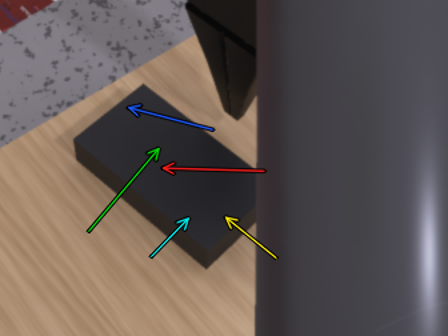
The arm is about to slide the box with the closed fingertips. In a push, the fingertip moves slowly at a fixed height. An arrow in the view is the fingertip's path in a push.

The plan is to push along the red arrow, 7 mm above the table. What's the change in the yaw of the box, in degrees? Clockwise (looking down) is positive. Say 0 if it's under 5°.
0
